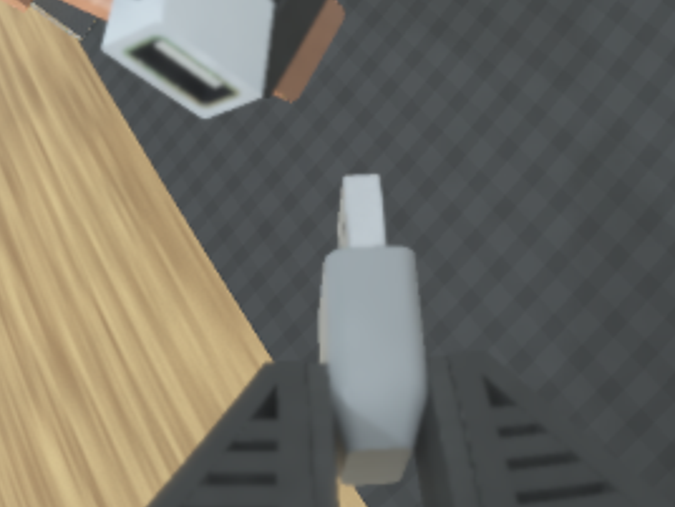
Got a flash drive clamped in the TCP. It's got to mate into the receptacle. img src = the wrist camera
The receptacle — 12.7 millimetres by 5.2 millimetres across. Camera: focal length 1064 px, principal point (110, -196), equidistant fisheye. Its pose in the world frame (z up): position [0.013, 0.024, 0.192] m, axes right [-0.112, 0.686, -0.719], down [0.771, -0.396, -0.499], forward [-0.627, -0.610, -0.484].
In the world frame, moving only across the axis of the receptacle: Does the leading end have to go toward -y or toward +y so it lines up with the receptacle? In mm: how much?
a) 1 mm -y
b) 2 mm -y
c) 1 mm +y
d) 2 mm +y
b

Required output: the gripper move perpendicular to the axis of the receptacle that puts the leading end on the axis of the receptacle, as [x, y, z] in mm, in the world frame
[-5.0, -1.9, 31.2]

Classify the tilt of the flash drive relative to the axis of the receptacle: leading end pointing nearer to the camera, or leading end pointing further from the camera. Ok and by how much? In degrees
6° further

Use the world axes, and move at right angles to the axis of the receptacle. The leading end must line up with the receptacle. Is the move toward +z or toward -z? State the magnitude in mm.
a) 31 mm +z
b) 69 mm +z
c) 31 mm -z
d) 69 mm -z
a

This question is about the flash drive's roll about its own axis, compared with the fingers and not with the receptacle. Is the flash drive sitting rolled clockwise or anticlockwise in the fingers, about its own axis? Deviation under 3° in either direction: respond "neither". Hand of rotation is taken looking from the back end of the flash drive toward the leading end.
neither

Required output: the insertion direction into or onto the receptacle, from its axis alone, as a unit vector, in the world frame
[-0.99, -0.05, -0.16]

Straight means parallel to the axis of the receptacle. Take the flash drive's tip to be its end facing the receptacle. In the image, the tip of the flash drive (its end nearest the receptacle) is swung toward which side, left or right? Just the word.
left

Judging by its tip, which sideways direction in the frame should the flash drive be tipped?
Right

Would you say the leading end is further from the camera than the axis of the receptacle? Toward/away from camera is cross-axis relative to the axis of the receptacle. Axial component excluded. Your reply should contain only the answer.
yes

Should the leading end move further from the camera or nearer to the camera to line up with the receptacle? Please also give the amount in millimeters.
23 mm nearer

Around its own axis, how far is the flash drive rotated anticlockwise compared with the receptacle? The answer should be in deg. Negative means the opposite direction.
-40

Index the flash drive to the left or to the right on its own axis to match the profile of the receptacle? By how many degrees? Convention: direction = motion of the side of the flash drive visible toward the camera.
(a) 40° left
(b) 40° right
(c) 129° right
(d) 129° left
a

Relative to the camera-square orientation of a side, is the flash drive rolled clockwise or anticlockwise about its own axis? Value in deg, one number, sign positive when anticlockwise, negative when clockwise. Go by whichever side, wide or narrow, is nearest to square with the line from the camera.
-7

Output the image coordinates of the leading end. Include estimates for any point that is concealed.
(358, 201)

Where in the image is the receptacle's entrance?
(182, 73)

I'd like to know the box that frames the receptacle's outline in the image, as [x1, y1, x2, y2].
[125, 36, 238, 106]

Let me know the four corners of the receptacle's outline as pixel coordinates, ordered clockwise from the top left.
(125, 51), (158, 36), (238, 93), (204, 106)

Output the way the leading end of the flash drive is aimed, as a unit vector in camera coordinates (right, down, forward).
[0.08, -0.58, 0.81]

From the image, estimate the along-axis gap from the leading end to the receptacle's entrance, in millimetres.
2

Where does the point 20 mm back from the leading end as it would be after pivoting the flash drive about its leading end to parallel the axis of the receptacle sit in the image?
(345, 349)

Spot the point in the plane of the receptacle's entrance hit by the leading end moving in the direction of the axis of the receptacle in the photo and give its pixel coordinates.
(358, 189)
